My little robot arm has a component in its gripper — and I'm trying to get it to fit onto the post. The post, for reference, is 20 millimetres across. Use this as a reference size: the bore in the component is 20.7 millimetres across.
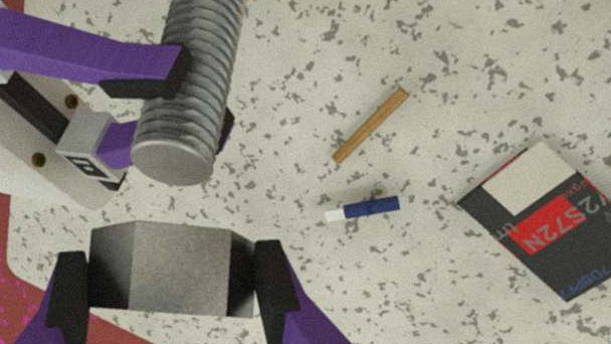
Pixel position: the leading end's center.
[176, 235]
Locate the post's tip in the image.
[170, 166]
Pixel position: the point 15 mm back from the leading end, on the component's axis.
[171, 303]
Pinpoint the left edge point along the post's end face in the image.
[131, 157]
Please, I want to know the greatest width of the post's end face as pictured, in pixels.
79 px
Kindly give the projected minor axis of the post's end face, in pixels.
38 px
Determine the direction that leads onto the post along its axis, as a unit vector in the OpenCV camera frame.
[0.17, -0.91, 0.37]
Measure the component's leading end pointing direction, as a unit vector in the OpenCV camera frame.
[0.07, -0.99, 0.14]
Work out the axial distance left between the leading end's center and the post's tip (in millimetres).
15.9 mm
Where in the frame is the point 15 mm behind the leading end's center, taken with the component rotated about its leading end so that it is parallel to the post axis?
[162, 300]
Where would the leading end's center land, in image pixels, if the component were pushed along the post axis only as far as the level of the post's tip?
[190, 173]
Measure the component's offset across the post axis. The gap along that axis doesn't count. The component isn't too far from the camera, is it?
Yes, it is.
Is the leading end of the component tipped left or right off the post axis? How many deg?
Left, 8 degrees
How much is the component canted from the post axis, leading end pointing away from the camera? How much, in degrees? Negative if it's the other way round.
-13
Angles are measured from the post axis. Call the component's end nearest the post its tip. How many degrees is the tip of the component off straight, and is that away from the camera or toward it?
13°, toward the camera
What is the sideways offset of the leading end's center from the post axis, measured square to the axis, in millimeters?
4.9 mm
